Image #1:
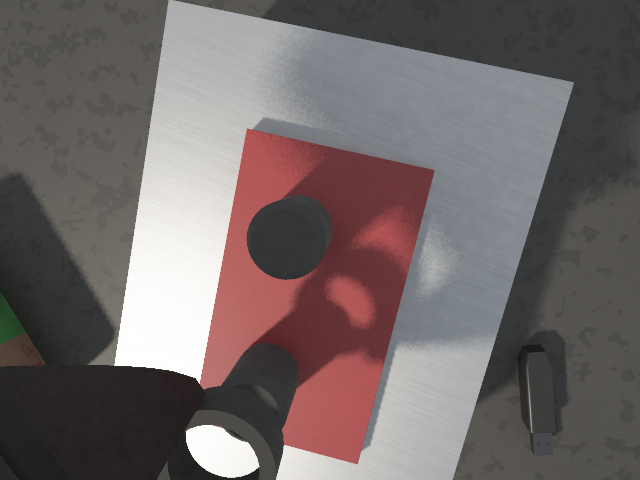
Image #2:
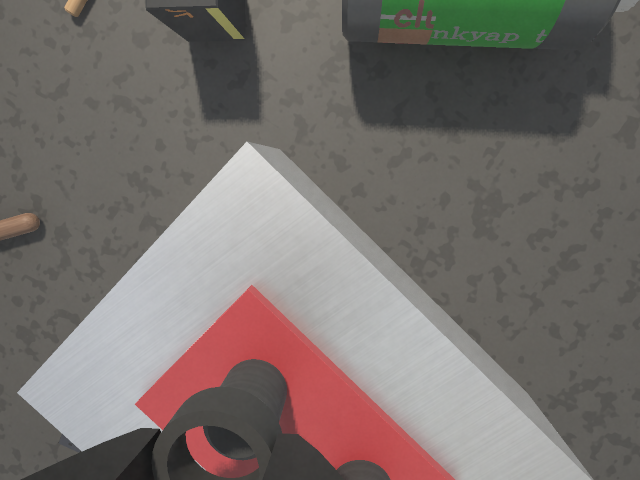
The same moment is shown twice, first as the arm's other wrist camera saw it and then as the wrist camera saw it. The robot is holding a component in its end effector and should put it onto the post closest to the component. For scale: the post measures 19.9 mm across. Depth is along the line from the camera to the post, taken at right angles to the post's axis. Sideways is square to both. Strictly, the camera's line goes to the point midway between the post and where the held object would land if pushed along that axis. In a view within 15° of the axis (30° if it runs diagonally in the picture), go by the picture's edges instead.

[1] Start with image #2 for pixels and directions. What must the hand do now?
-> Shift the component 0.14 cm right and 0.31 cm to the far side. Then slide it straight on.
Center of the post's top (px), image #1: (248, 412)
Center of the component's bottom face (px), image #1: (227, 438)
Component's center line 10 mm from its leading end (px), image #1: (214, 465)
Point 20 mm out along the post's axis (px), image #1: (225, 460)
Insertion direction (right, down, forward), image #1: [0.11, -0.16, 0.98]
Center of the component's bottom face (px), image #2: (227, 439)
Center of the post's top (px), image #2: (237, 430)
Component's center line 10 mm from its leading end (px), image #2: (214, 466)
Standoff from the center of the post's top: 0.94 cm
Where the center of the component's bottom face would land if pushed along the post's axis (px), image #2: (236, 418)
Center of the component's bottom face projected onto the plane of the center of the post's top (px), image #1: (238, 418)
